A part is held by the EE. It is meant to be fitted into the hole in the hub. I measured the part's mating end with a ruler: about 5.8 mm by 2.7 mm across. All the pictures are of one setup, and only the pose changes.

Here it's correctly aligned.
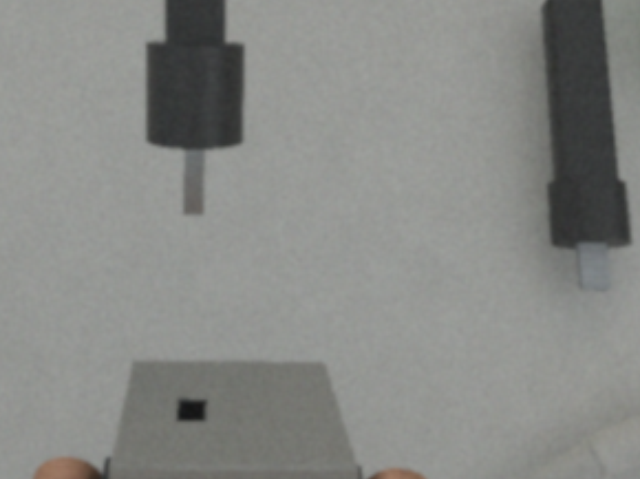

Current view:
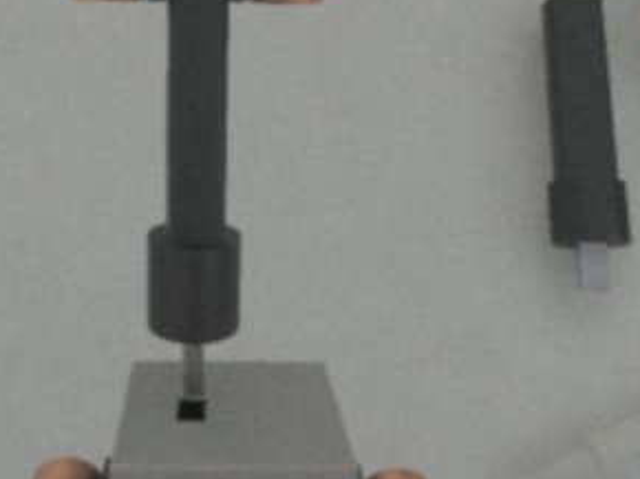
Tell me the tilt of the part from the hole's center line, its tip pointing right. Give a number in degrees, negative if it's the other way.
0

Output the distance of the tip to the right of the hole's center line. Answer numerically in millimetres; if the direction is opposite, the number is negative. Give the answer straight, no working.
0

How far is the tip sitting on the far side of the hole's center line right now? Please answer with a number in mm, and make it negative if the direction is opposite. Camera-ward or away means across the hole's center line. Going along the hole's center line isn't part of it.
+3

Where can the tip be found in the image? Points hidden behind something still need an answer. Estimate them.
(192, 387)

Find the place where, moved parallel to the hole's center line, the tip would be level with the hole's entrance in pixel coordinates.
(192, 400)

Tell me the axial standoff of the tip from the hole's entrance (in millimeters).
2

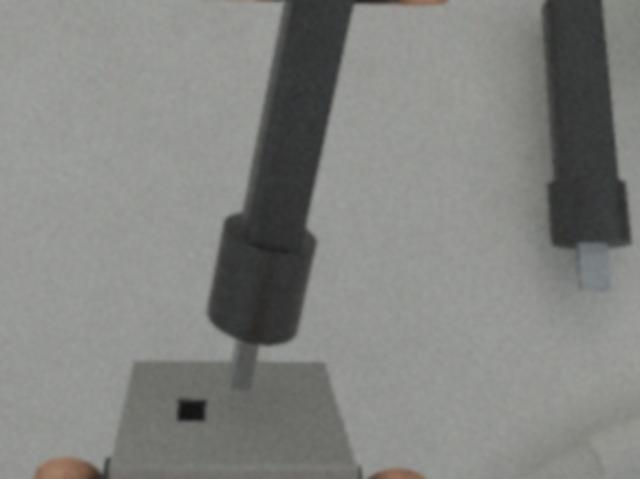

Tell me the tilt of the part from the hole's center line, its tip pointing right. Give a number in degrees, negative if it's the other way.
-10

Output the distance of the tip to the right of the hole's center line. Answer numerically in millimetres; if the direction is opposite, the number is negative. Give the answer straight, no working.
+7

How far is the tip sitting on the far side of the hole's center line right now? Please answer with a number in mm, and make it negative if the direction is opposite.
+2

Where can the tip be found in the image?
(239, 380)

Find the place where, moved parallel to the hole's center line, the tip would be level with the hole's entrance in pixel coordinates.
(238, 402)

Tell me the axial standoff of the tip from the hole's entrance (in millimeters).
3

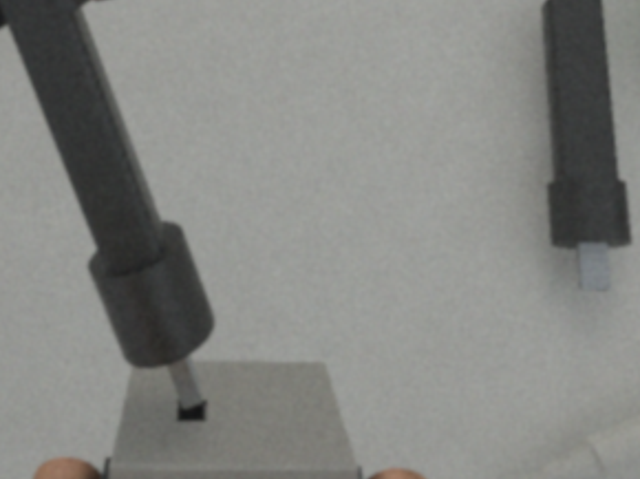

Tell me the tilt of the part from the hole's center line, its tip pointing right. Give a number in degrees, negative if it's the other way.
+19

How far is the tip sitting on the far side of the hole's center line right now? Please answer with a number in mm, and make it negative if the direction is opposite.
-3

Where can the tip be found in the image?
(192, 394)

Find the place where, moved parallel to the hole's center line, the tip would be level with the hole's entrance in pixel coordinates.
(191, 421)

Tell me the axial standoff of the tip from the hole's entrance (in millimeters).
4
